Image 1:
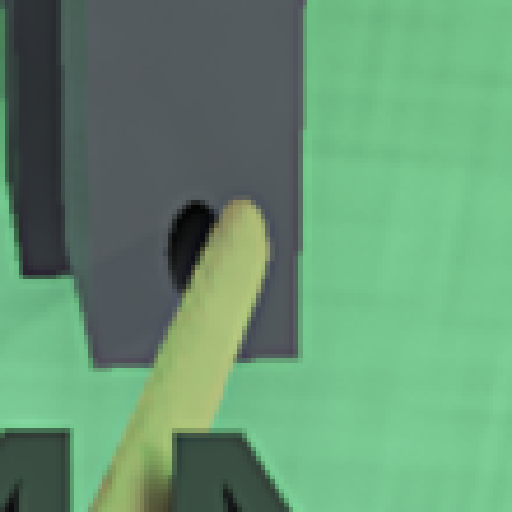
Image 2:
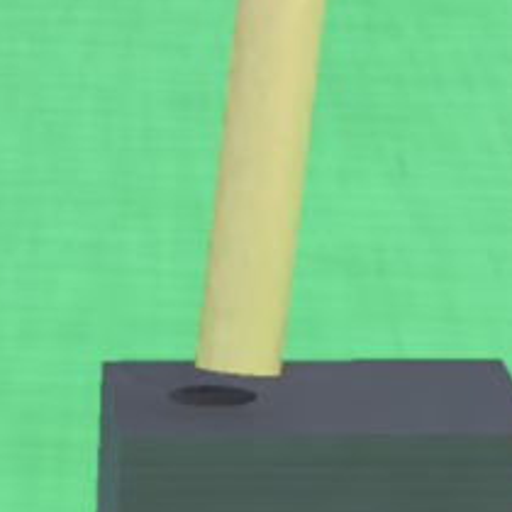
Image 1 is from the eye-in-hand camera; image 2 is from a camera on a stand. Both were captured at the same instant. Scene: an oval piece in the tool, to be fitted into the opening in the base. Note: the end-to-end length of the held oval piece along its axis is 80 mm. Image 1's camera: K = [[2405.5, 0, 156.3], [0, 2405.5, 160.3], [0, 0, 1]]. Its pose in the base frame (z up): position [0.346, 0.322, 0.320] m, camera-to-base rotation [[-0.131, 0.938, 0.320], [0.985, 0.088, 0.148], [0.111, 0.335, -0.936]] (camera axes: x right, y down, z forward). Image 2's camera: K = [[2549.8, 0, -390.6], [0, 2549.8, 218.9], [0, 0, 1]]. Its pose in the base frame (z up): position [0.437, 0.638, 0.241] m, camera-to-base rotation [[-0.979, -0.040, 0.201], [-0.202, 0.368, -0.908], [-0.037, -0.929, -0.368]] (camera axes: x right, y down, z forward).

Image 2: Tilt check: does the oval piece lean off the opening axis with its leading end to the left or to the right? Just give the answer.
Left
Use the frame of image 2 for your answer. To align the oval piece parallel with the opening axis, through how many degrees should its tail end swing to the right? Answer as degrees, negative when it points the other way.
-3.3
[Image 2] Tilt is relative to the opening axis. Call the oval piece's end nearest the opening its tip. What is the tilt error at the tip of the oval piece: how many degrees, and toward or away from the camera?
15.3° toward the camera
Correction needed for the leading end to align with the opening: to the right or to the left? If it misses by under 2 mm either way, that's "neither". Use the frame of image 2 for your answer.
Left
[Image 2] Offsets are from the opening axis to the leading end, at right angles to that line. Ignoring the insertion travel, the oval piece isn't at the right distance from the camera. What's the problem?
It's too close to the camera.
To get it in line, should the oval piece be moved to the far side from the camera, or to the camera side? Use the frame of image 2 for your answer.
To the far side from the camera, 3 mm.
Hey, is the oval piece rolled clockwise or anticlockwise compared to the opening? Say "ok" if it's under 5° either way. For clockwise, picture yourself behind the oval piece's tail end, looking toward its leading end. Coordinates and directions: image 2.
ok
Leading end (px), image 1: (240, 249)
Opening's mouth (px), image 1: (195, 251)
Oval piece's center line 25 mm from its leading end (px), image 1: (208, 331)
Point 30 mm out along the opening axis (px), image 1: (241, 384)
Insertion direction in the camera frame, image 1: [-0.11, -0.33, 0.94]
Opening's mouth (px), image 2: (212, 395)
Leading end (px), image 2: (237, 369)
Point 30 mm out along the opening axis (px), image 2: (225, 155)
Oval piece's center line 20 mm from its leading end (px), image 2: (257, 198)
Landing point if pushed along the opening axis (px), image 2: (234, 409)
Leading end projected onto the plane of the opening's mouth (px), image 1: (232, 230)
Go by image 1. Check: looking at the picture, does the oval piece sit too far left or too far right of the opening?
Too far right
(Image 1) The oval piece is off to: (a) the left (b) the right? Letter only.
b
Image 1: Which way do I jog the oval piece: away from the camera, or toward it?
away
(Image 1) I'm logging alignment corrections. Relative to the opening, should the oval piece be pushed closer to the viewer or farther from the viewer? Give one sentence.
It should be pushed farther from the viewer.
